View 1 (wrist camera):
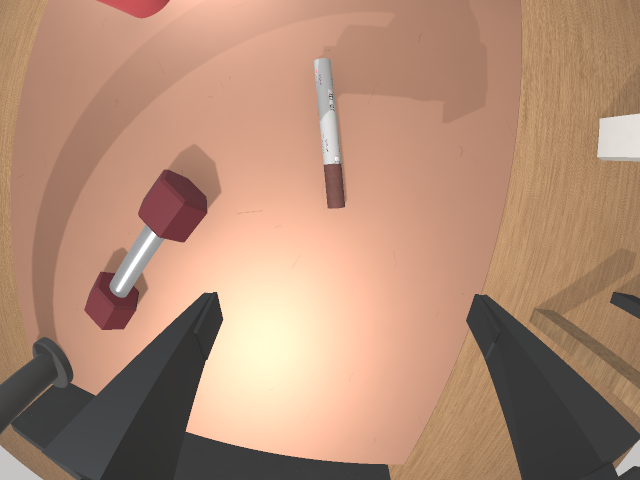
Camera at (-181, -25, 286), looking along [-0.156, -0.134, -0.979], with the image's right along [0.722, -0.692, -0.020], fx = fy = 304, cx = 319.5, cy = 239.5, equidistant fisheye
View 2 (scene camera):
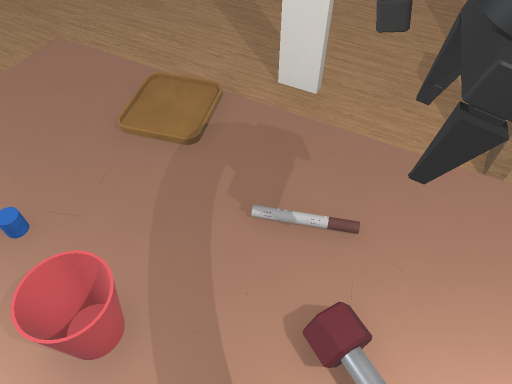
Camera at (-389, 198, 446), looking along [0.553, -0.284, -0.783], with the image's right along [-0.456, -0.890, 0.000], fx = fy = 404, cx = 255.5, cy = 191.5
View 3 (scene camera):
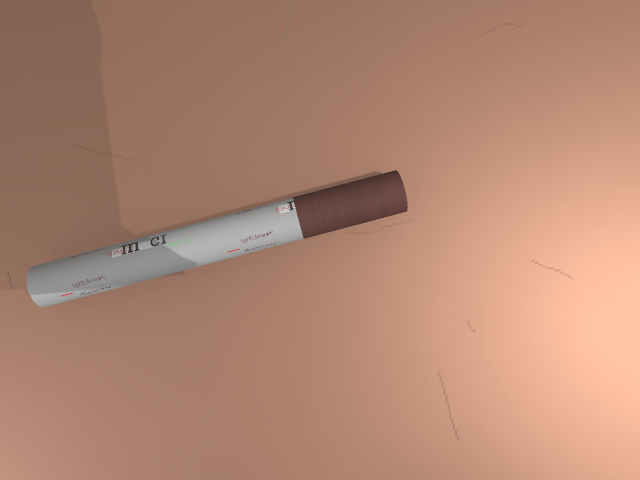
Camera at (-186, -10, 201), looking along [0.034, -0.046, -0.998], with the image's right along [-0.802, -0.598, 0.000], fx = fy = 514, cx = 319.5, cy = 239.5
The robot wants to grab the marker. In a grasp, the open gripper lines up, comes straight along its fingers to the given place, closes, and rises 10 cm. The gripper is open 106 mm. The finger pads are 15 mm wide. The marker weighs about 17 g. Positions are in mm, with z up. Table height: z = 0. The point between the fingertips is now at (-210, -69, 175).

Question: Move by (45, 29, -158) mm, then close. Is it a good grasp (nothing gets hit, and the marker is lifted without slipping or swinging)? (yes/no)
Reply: no

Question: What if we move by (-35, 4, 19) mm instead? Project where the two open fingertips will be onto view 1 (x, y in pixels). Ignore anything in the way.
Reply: (153, 365) and (415, 380)

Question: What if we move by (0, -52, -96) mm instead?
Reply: (315, 300) and (451, 299)

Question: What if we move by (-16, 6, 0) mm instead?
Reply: (188, 317) and (434, 323)

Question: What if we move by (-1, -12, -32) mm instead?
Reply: (256, 298) and (455, 298)

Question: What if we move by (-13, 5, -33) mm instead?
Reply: (219, 289) and (420, 293)

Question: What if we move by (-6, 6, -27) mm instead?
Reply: (221, 283) and (432, 286)

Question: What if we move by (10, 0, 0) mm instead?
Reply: (236, 290) and (487, 290)

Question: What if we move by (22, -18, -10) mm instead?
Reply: (289, 294) and (510, 291)
